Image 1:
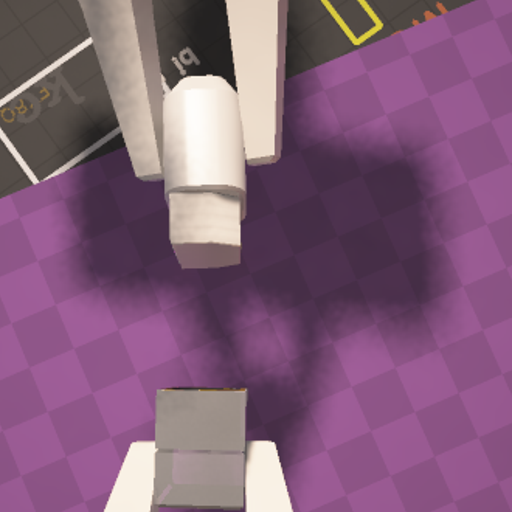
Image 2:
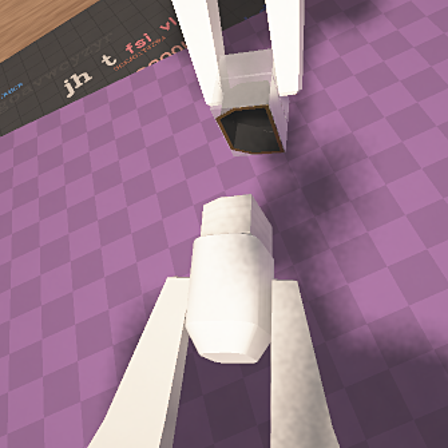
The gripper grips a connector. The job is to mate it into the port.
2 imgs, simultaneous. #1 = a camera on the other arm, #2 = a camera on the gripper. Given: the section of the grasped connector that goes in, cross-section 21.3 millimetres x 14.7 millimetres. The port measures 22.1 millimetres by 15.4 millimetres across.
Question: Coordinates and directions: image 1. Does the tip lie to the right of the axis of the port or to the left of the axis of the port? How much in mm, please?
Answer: 0 mm

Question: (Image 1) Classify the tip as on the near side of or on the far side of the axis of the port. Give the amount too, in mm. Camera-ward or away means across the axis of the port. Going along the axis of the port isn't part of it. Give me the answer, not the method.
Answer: Near side, 2 mm

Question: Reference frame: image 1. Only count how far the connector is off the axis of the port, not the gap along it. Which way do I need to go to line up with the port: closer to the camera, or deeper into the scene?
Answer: Deeper into the scene.
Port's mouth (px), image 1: [206, 389]
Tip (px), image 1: [208, 256]
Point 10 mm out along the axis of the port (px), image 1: [207, 345]
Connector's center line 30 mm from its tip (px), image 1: [205, 131]
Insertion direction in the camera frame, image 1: [-0.02, 1.00, -0.05]
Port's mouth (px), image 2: [249, 132]
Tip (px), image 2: [237, 213]
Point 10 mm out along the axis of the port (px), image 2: [246, 158]
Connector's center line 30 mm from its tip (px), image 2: [231, 322]
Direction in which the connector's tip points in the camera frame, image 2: [0.03, -0.87, 0.49]
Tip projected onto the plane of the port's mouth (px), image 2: [248, 129]
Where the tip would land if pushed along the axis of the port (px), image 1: [205, 389]
